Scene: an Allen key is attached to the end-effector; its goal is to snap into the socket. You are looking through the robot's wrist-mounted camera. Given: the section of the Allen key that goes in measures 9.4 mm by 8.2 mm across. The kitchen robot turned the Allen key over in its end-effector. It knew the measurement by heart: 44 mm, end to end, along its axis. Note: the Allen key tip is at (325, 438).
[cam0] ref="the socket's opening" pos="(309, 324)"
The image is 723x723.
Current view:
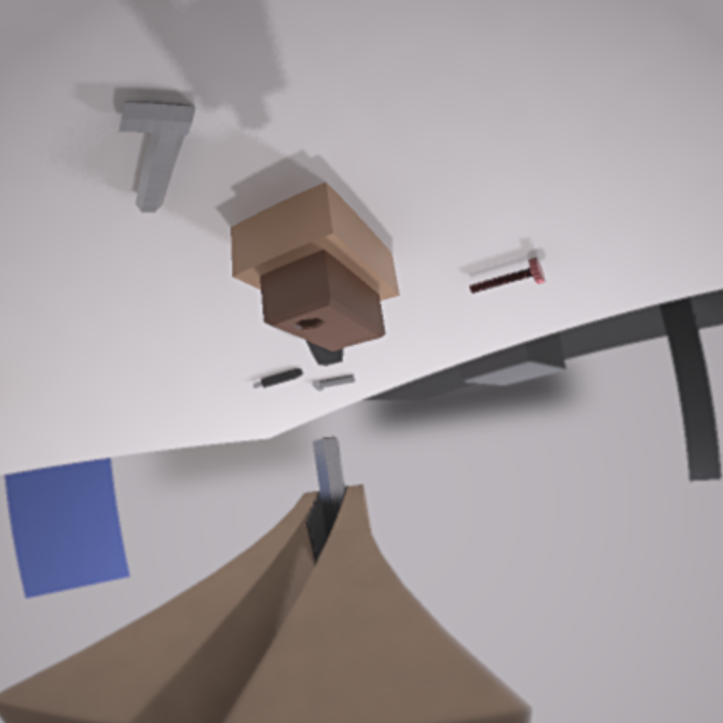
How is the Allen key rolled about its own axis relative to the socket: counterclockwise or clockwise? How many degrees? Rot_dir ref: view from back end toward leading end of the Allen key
Hard to tell from this view: somewhere between 31° clockwise and 2° clockwise. I'd look again from closer, or from another side.
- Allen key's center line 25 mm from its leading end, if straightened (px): (335, 510)
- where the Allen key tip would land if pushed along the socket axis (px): (309, 321)
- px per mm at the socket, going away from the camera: 1.0
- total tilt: 0°
